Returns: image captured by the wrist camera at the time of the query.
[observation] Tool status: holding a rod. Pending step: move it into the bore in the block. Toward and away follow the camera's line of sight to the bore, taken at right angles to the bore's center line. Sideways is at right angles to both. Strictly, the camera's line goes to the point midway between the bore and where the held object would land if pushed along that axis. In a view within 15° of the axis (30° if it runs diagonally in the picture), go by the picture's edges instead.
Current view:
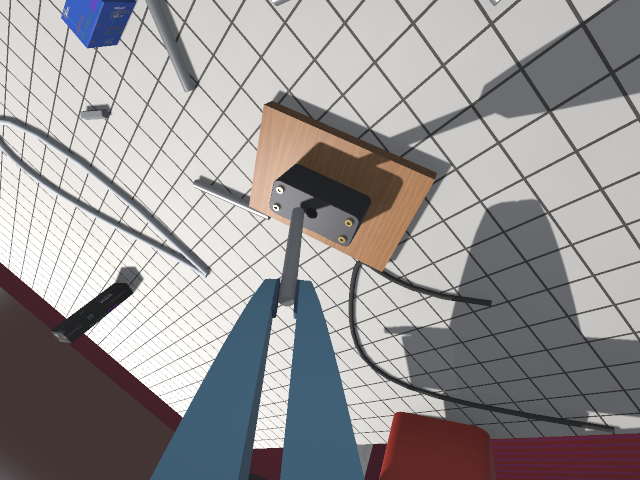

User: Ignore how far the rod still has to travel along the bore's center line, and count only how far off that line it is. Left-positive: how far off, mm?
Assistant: 6.4 mm
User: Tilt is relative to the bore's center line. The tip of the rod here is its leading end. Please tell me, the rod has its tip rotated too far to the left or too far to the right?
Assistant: Too far to the left.
